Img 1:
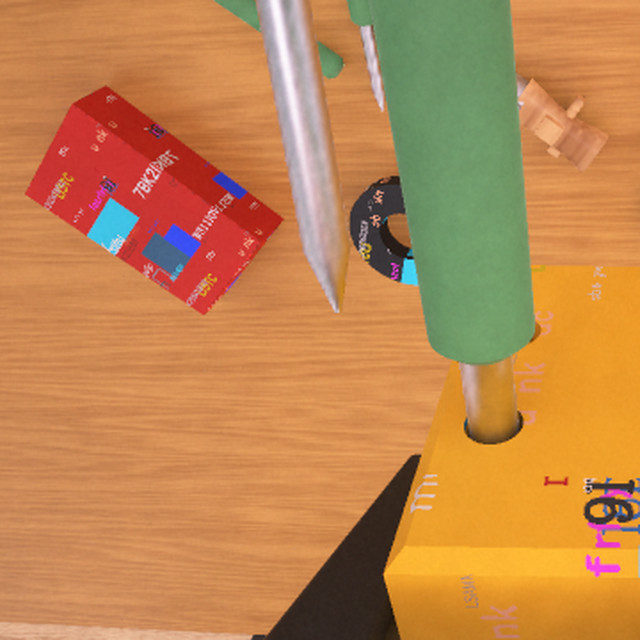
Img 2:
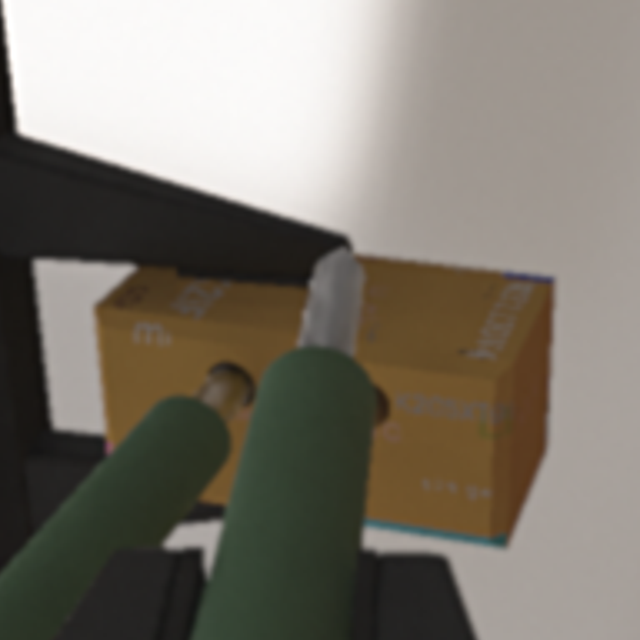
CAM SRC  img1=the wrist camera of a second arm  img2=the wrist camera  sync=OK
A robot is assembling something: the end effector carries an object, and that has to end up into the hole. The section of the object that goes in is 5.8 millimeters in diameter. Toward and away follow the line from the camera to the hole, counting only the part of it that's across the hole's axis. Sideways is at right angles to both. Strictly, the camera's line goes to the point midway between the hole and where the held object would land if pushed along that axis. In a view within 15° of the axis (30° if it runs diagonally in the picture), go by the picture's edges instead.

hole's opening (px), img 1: (515, 331)
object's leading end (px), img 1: (338, 312)
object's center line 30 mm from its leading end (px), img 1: (296, 73)
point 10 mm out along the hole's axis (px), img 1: (509, 268)
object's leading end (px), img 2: (343, 250)
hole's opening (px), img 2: (364, 404)
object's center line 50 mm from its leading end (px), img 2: (308, 445)
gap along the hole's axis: 3.5 mm
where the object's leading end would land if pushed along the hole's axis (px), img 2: (352, 239)
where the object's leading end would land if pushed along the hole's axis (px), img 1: (343, 333)
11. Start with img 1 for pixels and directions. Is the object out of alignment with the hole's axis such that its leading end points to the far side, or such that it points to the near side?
near side
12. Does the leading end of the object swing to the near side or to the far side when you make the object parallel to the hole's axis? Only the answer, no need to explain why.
far side
